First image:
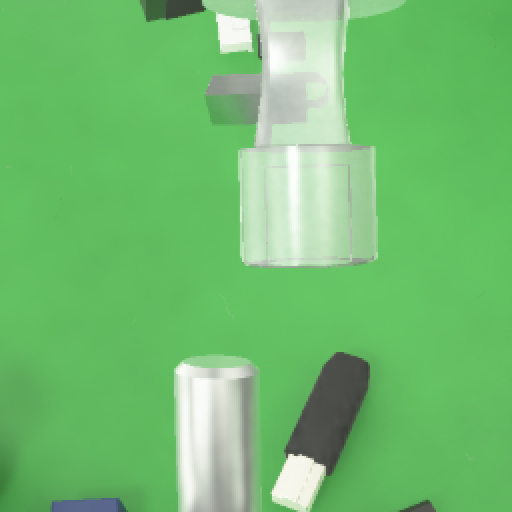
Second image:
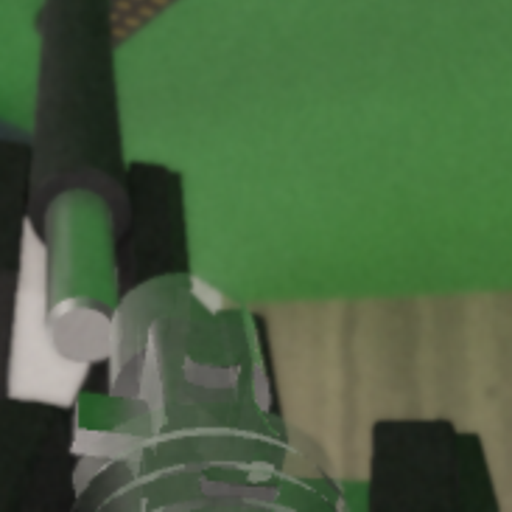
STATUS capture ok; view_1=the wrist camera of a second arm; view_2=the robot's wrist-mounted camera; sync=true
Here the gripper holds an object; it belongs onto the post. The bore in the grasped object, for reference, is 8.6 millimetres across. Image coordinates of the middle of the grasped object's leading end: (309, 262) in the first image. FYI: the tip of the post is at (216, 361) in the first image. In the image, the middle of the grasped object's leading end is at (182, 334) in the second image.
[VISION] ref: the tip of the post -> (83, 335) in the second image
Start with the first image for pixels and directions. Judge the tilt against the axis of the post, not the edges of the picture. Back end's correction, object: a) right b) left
a

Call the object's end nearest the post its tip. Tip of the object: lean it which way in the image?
Left

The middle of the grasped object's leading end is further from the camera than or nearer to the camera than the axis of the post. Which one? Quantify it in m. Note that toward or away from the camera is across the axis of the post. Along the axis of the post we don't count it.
0.0059 m further

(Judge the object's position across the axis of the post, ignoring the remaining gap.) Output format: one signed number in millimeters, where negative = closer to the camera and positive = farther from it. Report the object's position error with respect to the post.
5.9

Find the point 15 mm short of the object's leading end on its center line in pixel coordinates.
(306, 113)

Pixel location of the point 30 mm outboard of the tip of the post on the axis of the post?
(221, 42)

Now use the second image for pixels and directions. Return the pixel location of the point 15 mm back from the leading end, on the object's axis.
(193, 426)

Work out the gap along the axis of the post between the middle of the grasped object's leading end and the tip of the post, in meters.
0.0090

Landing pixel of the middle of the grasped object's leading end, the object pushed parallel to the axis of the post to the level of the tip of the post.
(173, 287)

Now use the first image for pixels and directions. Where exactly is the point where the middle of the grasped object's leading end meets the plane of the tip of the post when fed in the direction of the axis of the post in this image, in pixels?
(309, 351)
